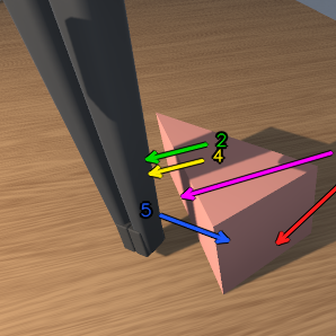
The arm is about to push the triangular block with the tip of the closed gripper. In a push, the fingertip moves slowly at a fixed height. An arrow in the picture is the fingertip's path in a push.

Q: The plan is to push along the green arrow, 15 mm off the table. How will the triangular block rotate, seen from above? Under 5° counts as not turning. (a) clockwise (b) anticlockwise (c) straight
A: b
